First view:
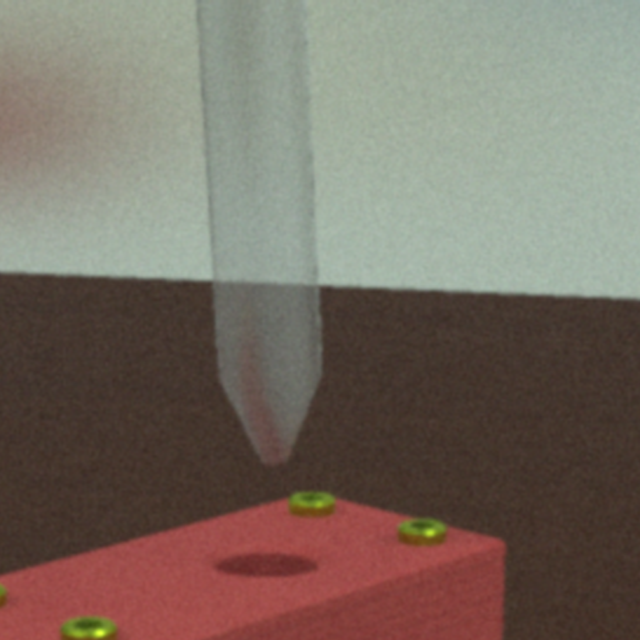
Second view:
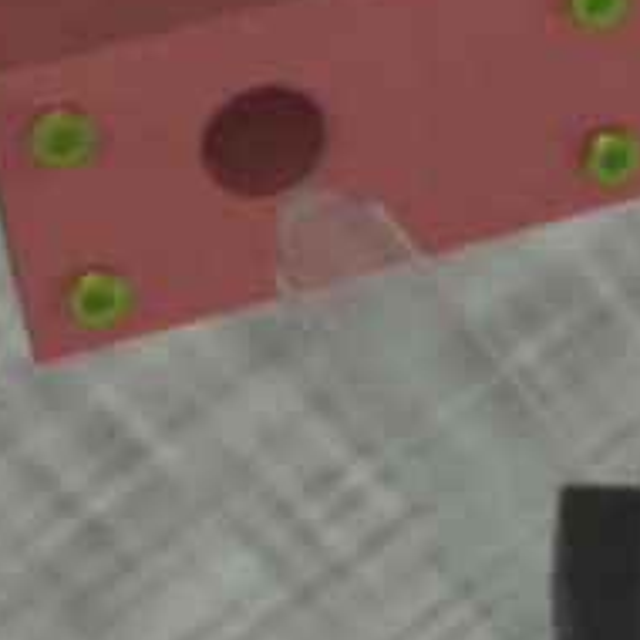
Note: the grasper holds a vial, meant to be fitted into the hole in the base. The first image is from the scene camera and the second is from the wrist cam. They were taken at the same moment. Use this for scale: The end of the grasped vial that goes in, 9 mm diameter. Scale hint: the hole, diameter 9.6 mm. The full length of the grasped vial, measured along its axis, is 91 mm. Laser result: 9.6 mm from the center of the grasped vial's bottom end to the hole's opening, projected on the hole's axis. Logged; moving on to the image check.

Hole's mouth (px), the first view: x=266, y=559
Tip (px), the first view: x=274, y=460
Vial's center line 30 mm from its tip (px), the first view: x=257, y=123
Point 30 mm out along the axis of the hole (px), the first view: x=264, y=228
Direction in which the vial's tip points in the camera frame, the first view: [0.05, 0.90, 0.44]
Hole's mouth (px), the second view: x=266, y=148
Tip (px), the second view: x=296, y=200
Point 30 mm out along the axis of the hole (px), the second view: x=373, y=384
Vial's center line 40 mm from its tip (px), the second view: x=529, y=519
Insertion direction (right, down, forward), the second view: [-0.29, -0.40, 0.87]
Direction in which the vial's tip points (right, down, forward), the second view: [-0.38, -0.33, 0.86]
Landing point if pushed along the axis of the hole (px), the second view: x=265, y=133
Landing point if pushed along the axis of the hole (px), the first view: x=275, y=562
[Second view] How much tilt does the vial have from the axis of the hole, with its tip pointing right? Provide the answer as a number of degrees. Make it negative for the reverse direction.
-7
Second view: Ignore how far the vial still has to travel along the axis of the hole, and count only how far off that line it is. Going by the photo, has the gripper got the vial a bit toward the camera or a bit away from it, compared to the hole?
A bit toward the camera, 1.2 mm.
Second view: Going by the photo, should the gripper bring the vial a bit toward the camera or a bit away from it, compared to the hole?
A bit away from the camera, 1.2 mm.
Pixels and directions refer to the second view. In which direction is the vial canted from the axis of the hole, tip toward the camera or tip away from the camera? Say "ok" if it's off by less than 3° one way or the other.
ok
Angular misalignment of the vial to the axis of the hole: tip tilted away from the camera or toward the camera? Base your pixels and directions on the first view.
Away
